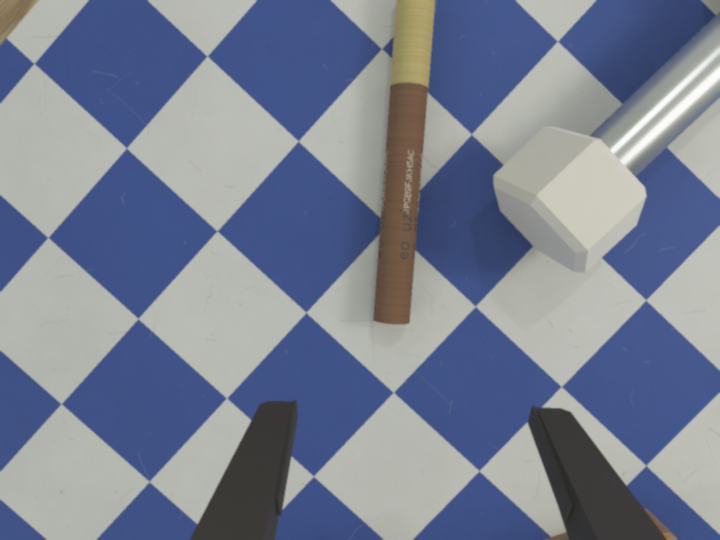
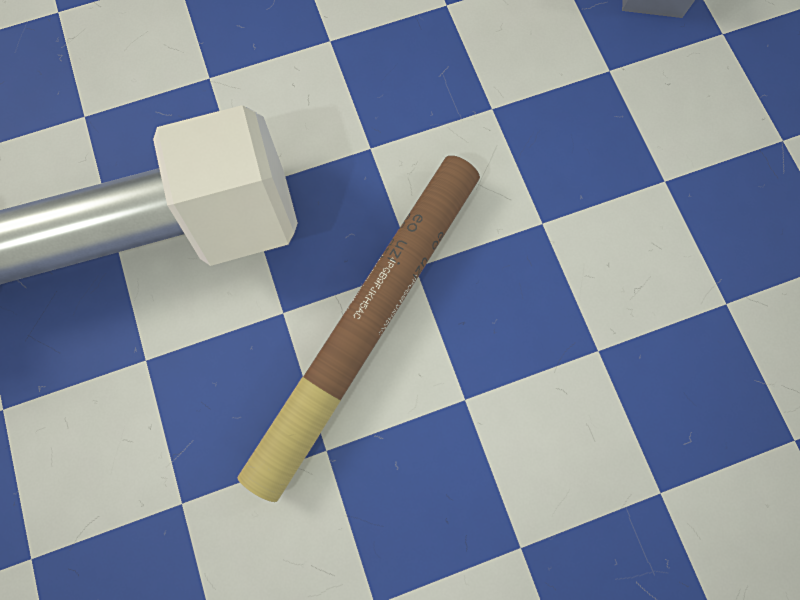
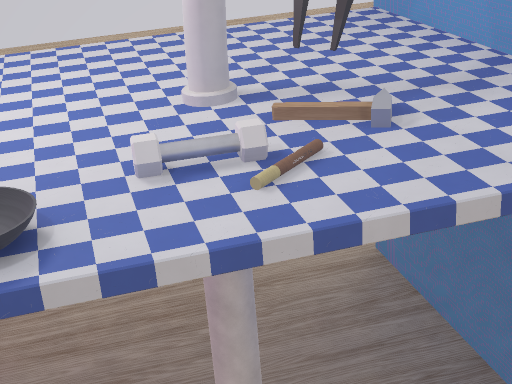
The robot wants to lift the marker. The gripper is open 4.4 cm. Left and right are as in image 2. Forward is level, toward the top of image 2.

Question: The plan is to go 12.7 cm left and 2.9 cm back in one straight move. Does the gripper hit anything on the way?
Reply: No.
